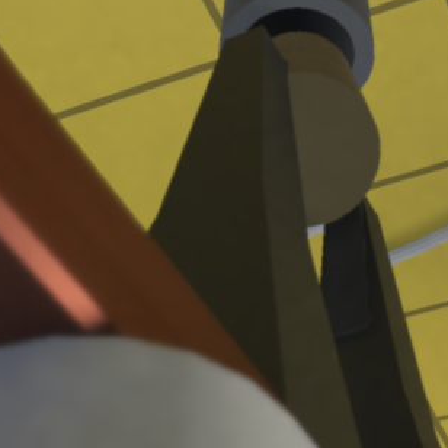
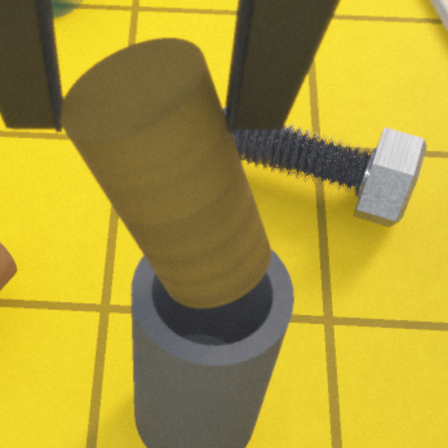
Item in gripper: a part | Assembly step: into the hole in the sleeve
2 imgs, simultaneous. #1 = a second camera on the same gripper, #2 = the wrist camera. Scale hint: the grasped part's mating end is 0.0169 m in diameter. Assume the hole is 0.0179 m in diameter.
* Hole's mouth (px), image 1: [296, 56]
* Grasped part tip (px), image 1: [298, 84]
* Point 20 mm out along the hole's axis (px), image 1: [297, 145]
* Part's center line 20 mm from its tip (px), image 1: [299, 123]
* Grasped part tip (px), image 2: [216, 263]
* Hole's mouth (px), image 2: [212, 291]
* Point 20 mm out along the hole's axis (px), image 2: [223, 210]
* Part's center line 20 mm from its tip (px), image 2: [164, 158]
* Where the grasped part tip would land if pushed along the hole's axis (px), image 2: [212, 289]
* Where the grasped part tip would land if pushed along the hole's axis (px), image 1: [298, 55]

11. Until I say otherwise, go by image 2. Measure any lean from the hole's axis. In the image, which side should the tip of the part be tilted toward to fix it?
Left

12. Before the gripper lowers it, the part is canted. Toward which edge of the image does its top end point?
Left

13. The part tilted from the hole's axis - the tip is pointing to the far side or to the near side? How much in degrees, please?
7 deg to the near side

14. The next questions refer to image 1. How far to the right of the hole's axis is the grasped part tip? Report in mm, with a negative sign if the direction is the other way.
0
